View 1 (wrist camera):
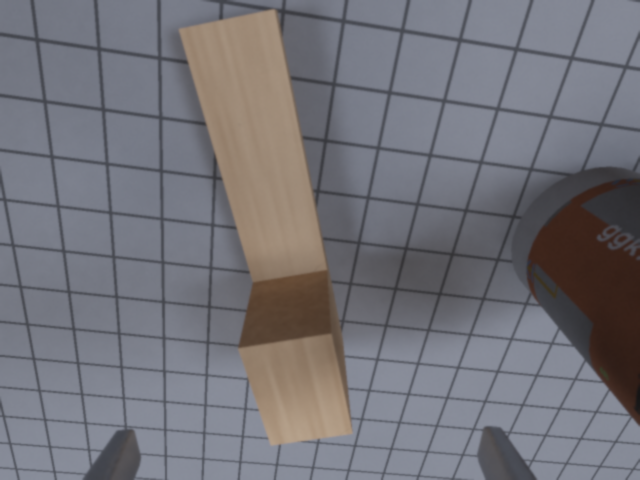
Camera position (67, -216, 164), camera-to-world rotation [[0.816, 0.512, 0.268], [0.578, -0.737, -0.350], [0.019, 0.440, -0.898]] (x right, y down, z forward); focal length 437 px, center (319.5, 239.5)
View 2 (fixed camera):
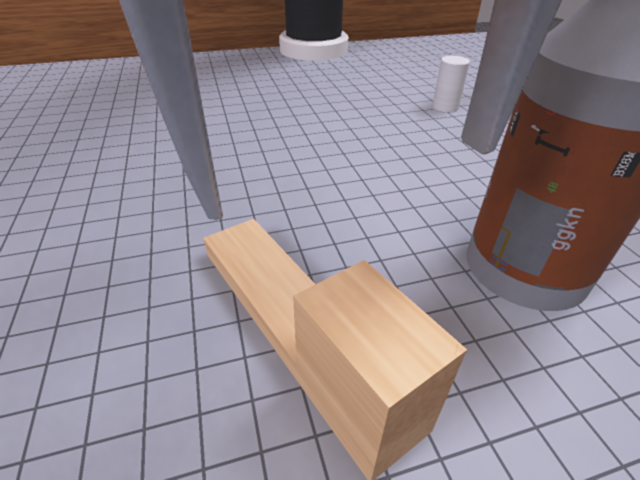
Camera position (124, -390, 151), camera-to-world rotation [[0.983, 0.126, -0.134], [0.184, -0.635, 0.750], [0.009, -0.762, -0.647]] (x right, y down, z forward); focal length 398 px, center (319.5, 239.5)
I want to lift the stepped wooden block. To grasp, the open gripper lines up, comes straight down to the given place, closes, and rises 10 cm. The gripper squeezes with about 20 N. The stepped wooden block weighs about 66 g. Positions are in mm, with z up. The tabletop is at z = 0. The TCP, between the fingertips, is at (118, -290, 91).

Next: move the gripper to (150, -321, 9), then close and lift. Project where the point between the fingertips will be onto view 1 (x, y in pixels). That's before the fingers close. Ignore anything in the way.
(329, 355)

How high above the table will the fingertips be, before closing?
9 mm

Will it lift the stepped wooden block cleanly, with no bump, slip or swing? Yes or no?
Yes
